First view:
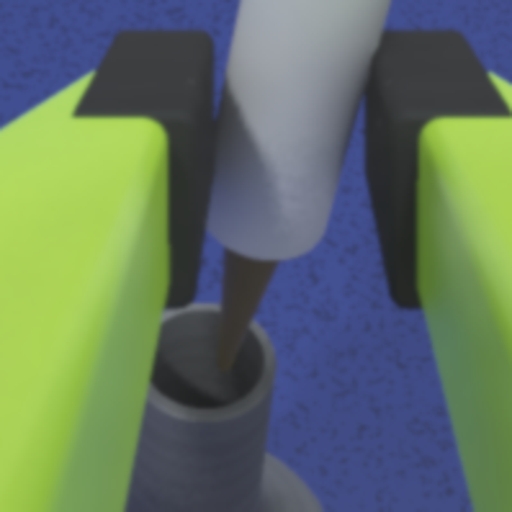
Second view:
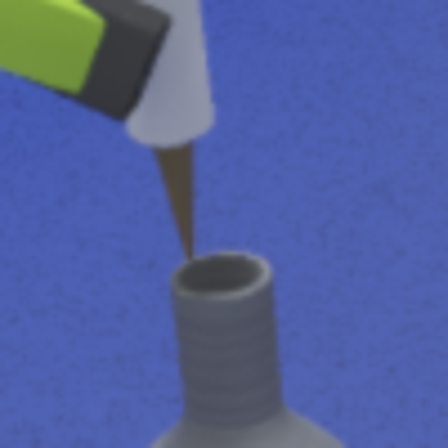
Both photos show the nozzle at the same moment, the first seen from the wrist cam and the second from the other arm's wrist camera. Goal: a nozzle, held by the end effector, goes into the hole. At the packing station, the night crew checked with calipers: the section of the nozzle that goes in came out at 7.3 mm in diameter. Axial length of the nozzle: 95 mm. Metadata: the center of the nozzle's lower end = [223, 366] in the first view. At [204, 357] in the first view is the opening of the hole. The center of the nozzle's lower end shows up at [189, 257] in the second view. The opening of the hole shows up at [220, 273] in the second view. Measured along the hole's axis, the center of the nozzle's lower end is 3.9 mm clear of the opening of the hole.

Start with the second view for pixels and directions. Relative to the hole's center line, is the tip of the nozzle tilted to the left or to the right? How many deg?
right, 2 degrees

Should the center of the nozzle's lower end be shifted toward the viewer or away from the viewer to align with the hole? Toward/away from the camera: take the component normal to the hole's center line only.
away

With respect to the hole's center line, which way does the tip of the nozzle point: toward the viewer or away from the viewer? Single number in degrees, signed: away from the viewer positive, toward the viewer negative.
5

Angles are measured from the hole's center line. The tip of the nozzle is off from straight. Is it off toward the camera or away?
away

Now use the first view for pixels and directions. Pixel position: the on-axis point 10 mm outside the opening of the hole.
[209, 296]

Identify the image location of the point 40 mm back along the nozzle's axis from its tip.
[293, 88]

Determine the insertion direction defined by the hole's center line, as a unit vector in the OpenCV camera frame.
[-0.09, 0.84, 0.54]

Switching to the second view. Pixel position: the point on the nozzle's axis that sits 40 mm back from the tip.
[156, 25]

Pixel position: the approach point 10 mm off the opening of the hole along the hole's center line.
[214, 216]

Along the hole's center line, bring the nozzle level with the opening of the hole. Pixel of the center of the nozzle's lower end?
[192, 279]

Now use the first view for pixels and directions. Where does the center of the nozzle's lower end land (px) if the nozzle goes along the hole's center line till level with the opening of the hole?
[221, 389]
